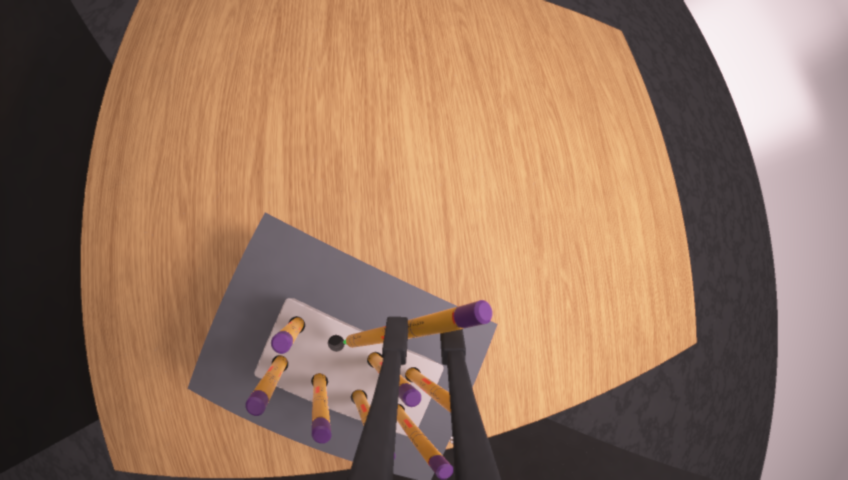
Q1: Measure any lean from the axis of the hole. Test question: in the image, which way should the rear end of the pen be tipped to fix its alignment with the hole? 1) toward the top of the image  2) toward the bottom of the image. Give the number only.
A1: 2
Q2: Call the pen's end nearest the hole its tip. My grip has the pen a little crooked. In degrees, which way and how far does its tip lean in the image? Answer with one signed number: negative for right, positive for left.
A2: 17.0°
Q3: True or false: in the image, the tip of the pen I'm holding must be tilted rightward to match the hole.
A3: True
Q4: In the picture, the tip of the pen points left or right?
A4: left
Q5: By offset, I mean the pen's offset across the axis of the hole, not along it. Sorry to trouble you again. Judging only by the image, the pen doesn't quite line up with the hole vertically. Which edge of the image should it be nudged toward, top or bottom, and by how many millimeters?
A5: Bottom, 1.8 mm
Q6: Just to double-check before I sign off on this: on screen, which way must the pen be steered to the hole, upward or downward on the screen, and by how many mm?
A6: Downward, 1.8 mm
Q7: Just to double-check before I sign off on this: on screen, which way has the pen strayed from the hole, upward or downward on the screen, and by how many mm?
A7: Upward, 1.8 mm
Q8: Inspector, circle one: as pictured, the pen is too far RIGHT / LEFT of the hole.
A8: Right
